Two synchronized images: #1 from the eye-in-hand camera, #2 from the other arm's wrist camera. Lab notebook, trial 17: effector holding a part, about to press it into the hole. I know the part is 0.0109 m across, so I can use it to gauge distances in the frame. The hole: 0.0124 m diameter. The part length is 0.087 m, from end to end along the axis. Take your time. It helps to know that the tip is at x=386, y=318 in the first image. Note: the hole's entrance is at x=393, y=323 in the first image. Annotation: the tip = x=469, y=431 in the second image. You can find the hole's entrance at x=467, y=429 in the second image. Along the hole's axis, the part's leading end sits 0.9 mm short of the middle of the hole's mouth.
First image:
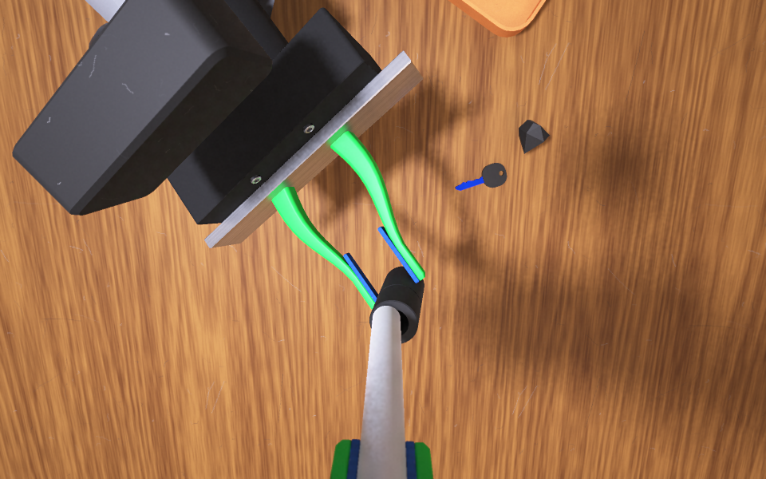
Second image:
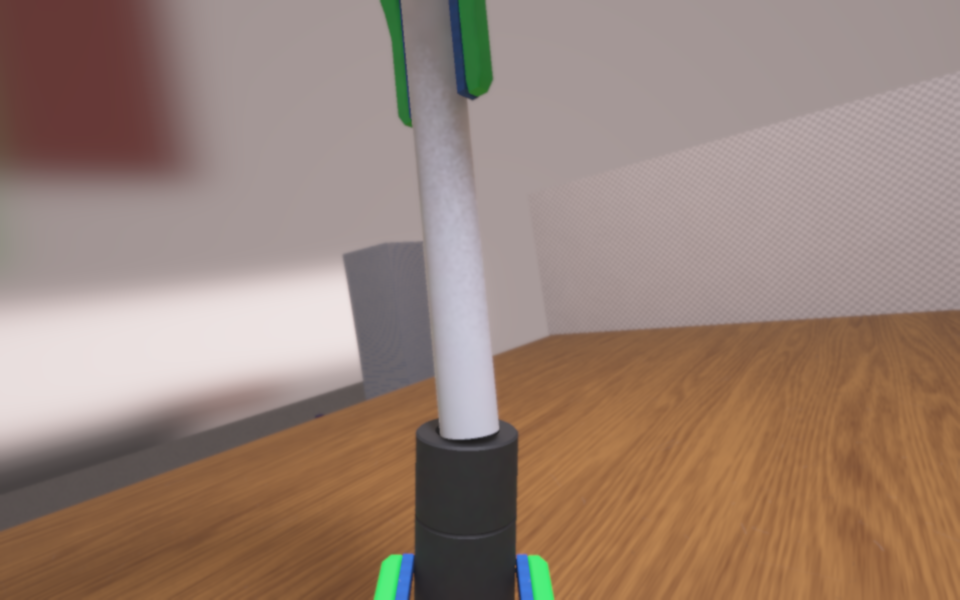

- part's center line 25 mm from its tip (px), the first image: x=385, y=355
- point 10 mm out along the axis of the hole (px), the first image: x=389, y=336
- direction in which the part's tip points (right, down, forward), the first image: [0.02, -0.30, 0.96]
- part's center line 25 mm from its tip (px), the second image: x=457, y=296
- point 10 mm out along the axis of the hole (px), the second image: x=468, y=378
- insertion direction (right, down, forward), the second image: [-0.02, 1.00, 0.05]
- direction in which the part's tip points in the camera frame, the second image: [0.09, 0.99, -0.04]
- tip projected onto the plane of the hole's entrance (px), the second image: x=469, y=436
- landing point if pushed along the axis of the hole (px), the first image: x=386, y=317
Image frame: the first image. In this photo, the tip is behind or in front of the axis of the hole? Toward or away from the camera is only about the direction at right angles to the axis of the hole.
in front
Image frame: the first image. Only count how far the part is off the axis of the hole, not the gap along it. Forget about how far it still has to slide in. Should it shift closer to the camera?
No
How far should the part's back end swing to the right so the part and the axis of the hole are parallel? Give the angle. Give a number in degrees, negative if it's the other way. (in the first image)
-8
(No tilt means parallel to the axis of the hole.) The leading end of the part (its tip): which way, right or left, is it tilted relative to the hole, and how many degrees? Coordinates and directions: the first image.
Left, 8°
